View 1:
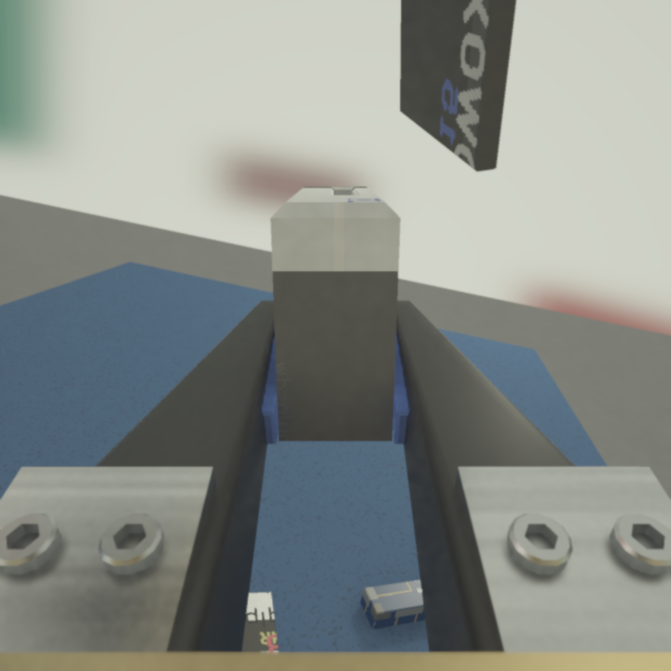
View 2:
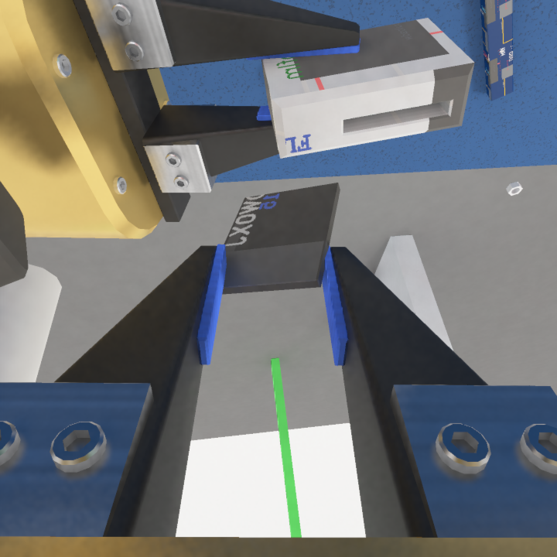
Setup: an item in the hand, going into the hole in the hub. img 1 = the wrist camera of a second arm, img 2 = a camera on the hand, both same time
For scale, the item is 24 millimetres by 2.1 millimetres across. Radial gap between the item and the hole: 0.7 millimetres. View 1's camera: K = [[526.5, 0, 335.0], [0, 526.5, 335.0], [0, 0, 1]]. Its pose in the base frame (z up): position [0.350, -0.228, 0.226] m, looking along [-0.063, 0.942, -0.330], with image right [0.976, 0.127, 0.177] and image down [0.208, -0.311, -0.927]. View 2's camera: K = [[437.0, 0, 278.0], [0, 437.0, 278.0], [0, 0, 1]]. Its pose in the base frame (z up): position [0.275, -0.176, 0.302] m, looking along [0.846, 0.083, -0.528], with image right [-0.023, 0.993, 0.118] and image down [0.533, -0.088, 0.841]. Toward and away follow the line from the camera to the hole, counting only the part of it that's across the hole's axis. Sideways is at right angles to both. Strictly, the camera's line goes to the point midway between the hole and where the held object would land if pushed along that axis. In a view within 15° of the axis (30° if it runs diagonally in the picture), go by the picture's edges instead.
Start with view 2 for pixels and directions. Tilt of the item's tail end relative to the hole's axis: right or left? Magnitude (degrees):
left, 17 deg
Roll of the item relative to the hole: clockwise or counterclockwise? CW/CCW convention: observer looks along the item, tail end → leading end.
counterclockwise
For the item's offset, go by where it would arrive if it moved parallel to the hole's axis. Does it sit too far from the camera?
Yes.
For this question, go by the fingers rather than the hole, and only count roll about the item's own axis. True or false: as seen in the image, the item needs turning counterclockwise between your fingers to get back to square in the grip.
False
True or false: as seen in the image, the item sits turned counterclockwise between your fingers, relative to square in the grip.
True
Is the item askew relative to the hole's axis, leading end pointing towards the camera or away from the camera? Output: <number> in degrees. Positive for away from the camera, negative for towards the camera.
9
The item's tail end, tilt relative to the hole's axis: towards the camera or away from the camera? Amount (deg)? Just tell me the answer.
towards, 9 deg
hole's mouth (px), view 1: (343, 190)
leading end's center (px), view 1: (440, 136)
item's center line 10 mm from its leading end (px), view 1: (445, 37)
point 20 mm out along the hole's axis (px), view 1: (344, 58)
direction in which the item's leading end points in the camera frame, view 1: [0.06, 0.80, 0.60]
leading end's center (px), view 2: (291, 193)
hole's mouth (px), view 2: (396, 118)
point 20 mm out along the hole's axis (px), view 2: (426, 165)
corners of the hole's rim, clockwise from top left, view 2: (343, 120), (451, 101), (448, 115), (343, 134)
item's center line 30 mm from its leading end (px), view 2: (262, 281)
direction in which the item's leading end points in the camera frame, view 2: [0.21, -0.71, 0.68]
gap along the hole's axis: 7.3 mm
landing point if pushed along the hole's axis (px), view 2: (287, 176)
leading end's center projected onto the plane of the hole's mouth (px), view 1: (436, 202)
